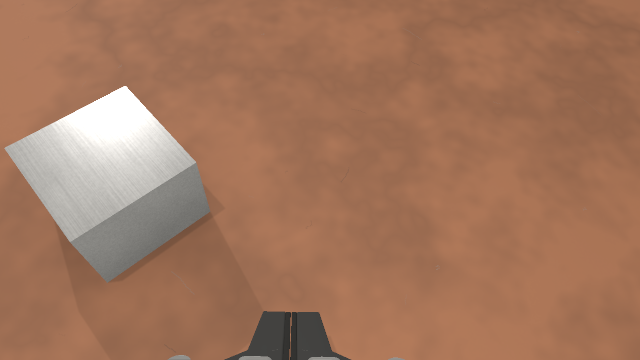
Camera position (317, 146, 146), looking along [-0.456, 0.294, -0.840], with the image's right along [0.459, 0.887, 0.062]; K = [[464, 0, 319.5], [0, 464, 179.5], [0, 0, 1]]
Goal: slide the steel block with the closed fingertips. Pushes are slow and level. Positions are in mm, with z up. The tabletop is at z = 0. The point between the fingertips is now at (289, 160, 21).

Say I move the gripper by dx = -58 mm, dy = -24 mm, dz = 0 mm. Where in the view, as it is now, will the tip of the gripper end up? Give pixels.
(138, 195)

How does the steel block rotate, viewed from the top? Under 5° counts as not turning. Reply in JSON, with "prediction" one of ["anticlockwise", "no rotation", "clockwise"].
{"prediction": "no rotation"}

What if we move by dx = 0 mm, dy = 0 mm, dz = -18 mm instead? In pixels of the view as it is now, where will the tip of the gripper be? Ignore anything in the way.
(288, 351)

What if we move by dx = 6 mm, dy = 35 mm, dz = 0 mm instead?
(411, 297)

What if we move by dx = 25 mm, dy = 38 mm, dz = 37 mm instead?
(522, 315)
